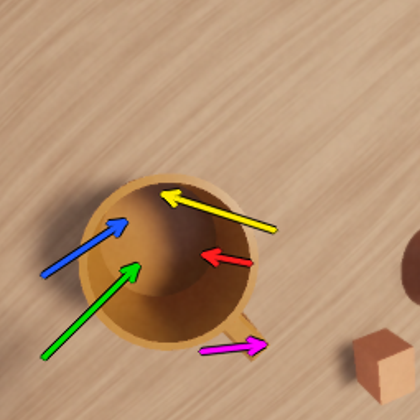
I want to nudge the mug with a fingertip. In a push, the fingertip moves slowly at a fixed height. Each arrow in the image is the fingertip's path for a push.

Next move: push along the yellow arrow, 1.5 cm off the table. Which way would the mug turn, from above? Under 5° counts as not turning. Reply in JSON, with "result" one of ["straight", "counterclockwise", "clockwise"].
{"result": "counterclockwise"}
